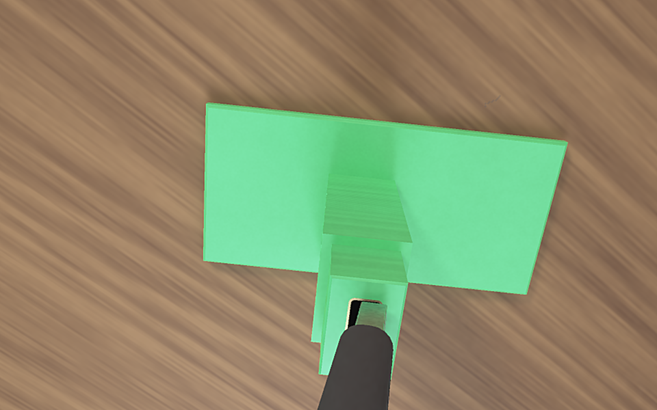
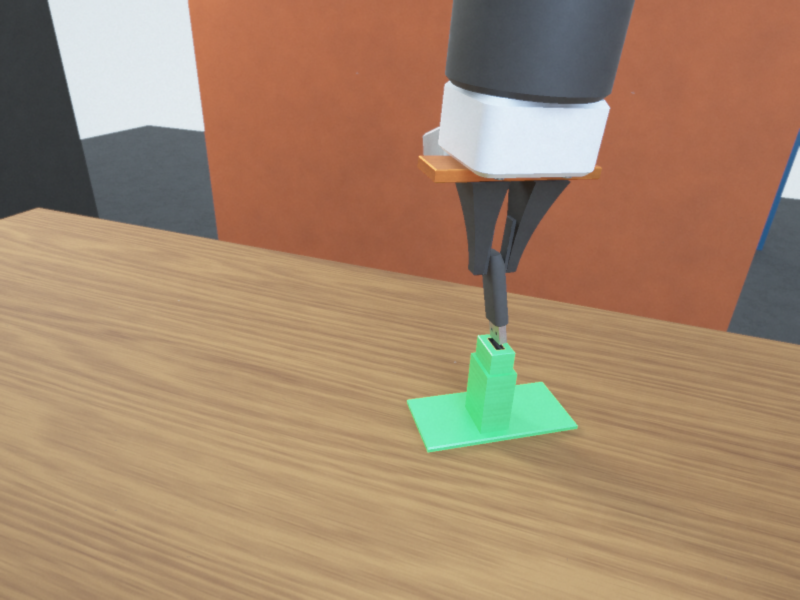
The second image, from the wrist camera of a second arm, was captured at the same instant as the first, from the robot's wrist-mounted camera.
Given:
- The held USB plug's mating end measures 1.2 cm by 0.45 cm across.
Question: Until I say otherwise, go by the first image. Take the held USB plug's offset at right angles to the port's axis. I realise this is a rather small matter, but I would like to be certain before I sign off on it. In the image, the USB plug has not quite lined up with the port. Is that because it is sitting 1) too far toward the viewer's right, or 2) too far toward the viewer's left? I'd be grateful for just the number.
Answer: 1
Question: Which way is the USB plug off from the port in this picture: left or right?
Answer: right
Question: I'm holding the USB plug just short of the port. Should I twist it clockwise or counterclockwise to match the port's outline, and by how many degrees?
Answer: Clockwise, 4 degrees.
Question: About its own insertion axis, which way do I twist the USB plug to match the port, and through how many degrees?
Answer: Clockwise, through 4 degrees.
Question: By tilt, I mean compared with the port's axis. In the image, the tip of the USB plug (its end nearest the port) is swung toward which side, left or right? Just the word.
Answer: right
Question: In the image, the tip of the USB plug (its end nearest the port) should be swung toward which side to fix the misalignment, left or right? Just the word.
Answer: left
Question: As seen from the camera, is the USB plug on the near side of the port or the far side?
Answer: near
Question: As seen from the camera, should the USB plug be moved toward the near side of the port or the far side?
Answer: far
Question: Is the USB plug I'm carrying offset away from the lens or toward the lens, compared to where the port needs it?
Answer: It's offset toward the lens.
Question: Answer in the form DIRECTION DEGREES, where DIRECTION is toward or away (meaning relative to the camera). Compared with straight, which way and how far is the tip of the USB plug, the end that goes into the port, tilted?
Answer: away 6
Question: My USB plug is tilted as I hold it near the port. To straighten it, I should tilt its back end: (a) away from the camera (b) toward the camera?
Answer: a
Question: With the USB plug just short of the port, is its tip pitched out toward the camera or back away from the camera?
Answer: Back away from the camera
